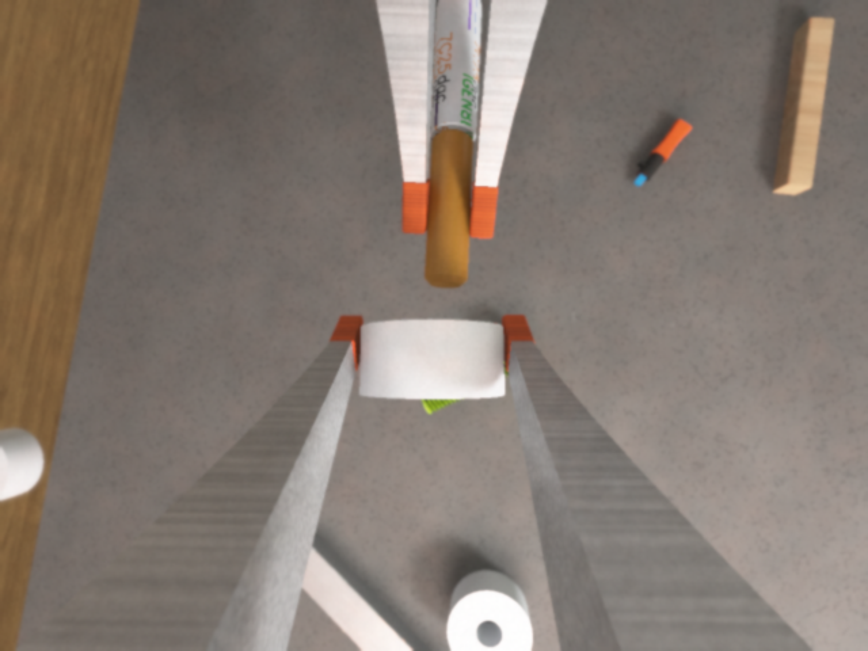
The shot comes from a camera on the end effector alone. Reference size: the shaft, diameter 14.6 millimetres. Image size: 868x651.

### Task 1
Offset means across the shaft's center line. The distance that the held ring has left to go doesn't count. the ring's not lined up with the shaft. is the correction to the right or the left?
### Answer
to the right
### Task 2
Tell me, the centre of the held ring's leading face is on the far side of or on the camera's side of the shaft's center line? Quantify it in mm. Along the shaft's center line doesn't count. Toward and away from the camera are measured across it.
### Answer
Unclear from this view: somewhere between 6.0 mm to the camera's side and 4.0 mm to the far side. I'd look again from closer, or from another side.
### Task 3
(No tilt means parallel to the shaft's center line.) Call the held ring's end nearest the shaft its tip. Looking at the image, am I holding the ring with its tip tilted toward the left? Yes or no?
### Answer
Yes
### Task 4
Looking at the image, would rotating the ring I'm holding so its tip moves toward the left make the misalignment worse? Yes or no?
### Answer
Yes
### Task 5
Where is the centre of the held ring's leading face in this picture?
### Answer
[432, 327]
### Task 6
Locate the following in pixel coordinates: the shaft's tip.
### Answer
[445, 285]
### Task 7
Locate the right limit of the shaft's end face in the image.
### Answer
[461, 285]
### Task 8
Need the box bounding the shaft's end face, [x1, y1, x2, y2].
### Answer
[429, 281, 461, 288]
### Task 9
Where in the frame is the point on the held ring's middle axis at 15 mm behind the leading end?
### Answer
[432, 373]
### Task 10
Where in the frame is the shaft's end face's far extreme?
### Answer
[445, 288]
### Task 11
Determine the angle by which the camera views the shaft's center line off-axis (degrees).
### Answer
78
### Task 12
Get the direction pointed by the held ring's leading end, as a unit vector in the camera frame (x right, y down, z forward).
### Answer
[0.00, -0.99, 0.11]
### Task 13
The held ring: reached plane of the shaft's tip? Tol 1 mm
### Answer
No
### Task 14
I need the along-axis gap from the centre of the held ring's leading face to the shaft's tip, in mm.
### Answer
14.5
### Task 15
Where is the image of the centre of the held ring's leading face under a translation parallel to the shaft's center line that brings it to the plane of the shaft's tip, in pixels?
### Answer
[434, 284]
